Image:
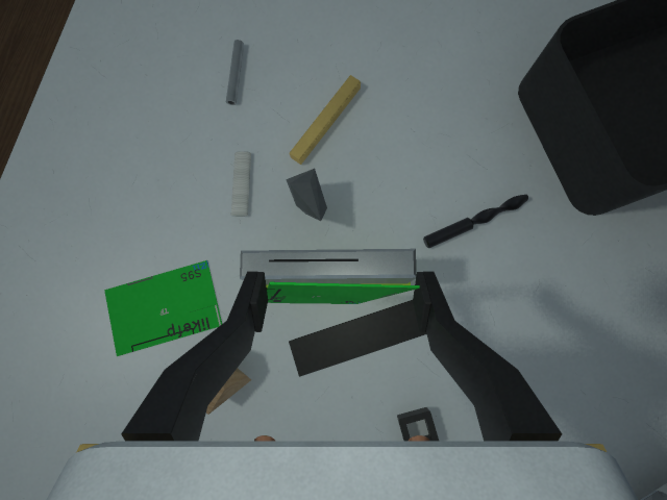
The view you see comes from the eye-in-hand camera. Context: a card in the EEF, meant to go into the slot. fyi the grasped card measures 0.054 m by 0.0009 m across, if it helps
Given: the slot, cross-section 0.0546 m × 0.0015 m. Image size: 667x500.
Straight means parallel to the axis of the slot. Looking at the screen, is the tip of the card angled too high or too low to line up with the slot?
Too low
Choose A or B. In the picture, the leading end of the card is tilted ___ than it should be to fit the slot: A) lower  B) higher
A
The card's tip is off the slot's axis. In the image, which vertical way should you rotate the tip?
Up
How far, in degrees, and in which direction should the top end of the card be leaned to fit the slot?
15.5° to the left
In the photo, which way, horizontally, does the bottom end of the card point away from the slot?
Left
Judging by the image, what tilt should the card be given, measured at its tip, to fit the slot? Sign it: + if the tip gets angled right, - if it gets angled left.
15.5°
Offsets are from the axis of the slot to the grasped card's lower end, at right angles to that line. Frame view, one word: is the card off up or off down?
down
